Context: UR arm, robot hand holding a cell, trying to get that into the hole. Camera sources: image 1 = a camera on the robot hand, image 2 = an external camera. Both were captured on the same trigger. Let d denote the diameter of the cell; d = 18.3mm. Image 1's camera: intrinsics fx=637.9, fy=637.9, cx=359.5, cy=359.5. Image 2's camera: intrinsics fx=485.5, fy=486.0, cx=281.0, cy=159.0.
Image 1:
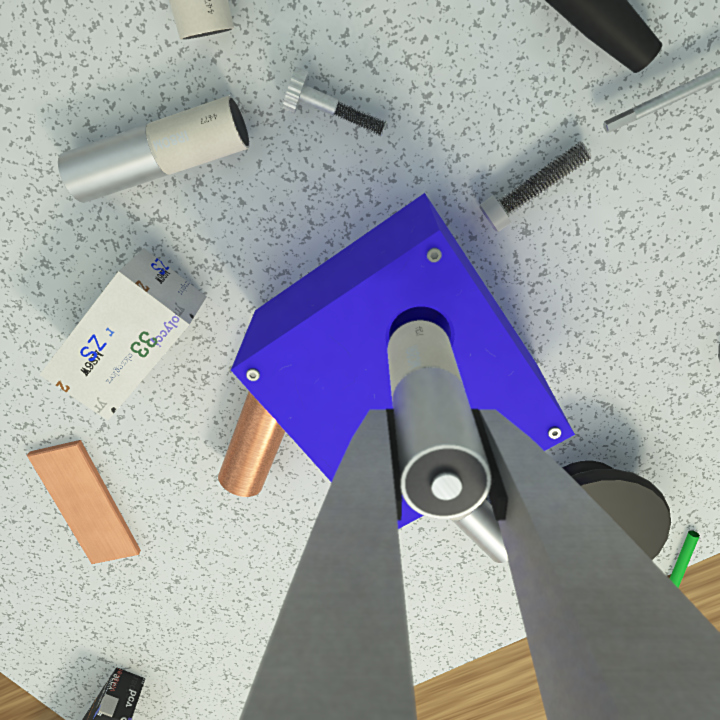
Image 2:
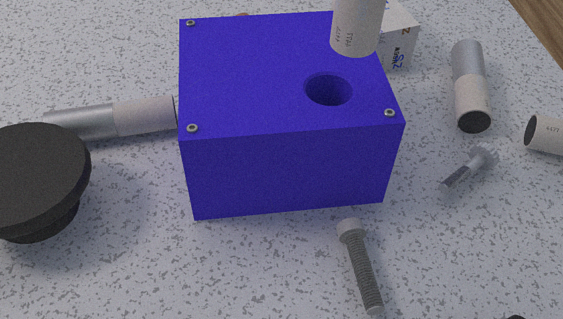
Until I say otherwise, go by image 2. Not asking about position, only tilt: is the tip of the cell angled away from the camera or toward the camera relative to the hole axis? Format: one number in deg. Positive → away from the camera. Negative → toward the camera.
1
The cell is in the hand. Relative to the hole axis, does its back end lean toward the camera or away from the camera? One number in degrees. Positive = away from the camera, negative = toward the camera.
-1
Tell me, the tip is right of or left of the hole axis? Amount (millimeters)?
7 mm right
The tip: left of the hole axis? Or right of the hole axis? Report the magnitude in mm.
7 mm right
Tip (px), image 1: (418,349)
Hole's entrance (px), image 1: (420,336)
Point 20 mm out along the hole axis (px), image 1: (425,364)
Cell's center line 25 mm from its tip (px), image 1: (427,389)
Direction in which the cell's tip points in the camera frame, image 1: [0.00, -0.43, 0.90]
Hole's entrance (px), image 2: (329,88)
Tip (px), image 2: (352,43)
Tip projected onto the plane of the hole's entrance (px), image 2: (345,89)
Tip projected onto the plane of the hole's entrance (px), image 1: (413,318)
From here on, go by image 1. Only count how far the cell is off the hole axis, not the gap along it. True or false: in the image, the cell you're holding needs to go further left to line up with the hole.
False
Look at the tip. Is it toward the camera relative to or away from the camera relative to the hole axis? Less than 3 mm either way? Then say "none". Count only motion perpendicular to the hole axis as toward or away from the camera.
Toward
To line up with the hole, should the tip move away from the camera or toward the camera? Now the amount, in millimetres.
7 mm away
